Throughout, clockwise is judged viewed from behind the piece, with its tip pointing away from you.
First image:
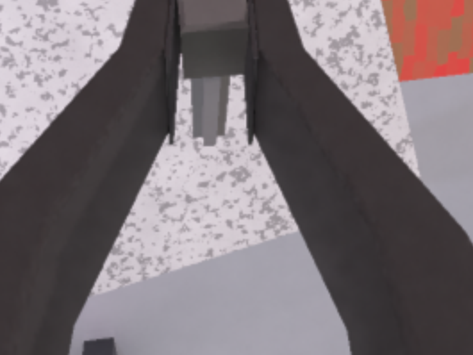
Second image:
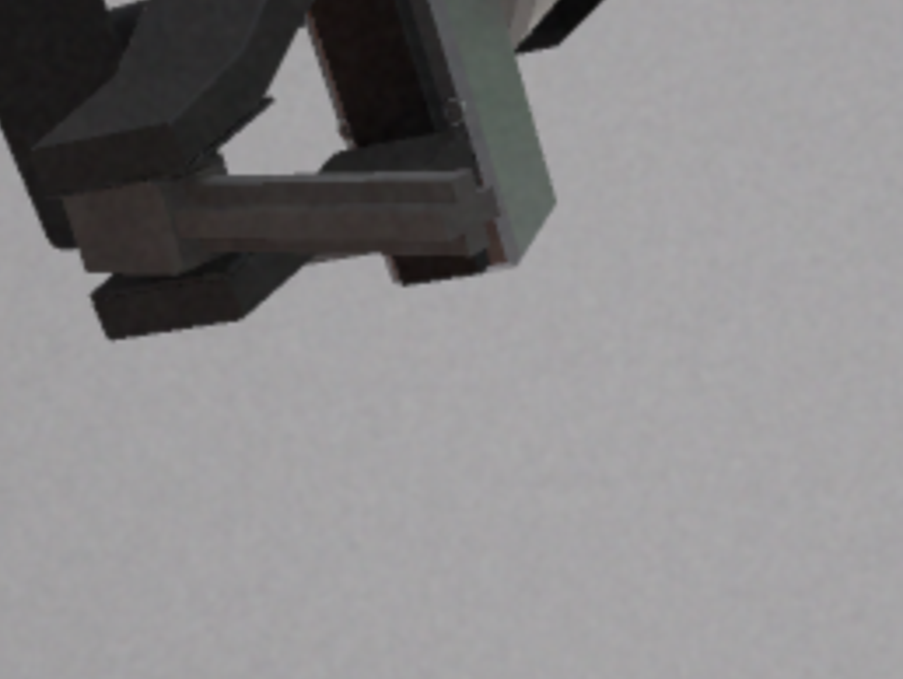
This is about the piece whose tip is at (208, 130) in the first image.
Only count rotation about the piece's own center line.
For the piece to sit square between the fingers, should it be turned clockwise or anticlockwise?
Clockwise
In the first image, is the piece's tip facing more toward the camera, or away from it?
Away
